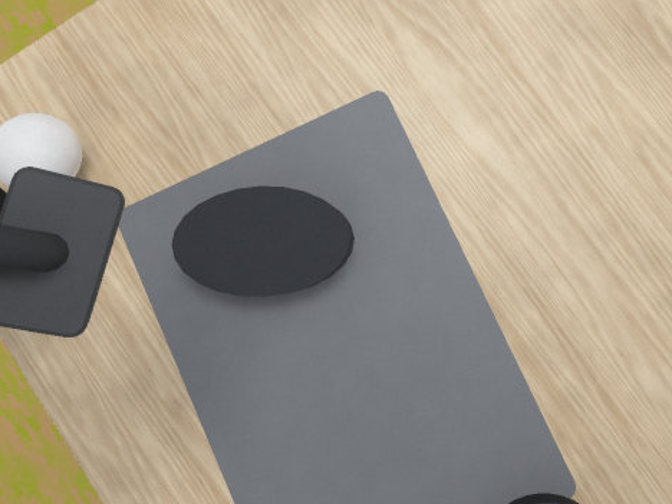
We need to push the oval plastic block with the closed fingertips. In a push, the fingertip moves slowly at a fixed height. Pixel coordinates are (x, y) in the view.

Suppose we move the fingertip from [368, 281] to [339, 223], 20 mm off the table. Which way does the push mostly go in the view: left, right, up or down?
up

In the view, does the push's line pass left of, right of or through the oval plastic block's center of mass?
Right of it

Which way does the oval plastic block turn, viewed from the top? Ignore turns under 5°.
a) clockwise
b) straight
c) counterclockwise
c
